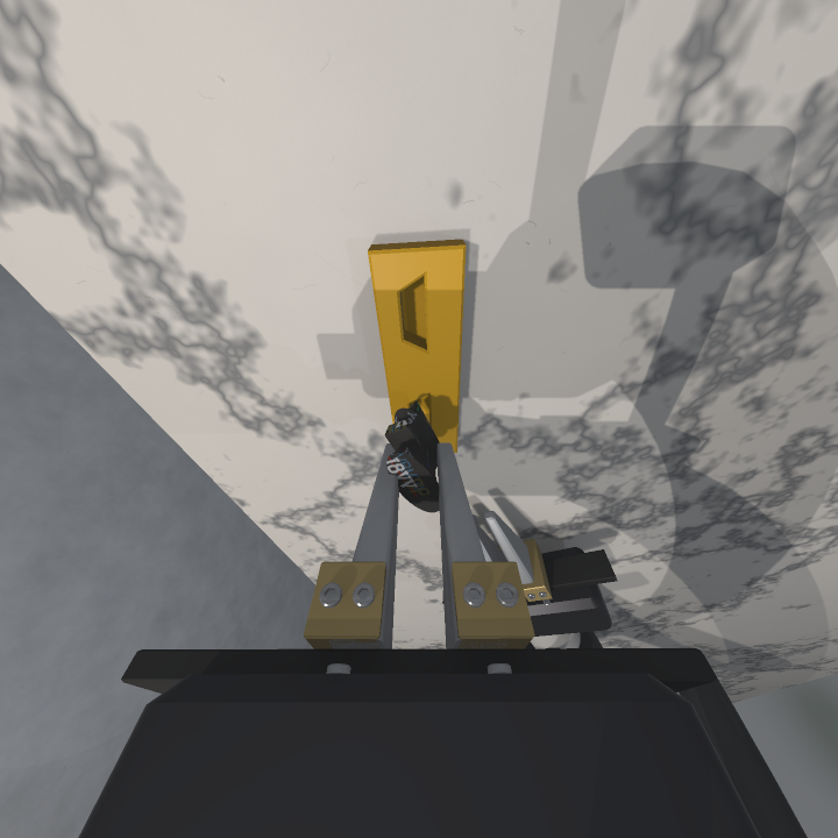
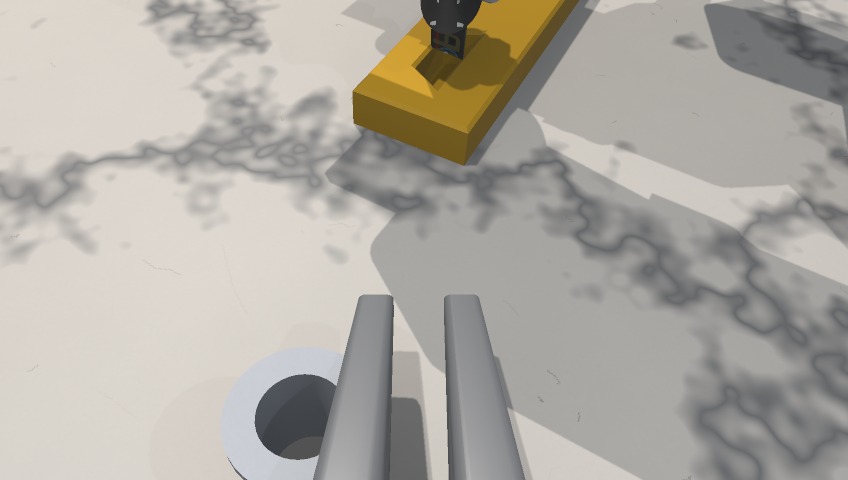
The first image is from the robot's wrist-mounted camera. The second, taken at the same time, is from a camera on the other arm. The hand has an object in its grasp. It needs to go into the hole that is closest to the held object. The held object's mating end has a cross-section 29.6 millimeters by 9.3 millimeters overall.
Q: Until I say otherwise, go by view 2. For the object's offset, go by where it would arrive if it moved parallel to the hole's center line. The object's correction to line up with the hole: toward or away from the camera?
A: Toward
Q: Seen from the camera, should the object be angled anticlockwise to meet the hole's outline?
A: No
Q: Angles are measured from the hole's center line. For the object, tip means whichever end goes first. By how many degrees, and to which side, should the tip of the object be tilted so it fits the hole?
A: 2.4° to the left
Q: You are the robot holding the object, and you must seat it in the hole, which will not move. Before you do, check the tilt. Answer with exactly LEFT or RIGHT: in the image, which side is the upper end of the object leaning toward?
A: LEFT
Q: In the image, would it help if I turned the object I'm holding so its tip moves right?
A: No
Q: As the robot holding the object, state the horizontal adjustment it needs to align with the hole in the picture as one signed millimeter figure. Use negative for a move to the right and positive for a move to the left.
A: +0.9 mm
